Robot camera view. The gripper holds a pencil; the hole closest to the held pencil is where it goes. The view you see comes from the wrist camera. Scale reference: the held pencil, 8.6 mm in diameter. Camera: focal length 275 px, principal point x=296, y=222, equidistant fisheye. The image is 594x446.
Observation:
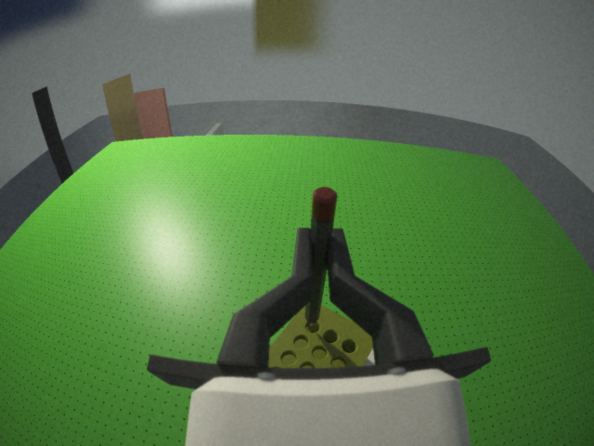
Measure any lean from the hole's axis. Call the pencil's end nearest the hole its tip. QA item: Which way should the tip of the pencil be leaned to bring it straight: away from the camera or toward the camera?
The tip should be leaned 5° toward the camera.
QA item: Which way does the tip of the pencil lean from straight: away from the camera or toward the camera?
The tip leans 5° away from the camera.
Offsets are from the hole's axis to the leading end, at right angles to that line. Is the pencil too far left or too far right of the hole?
left
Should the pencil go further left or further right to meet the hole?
right
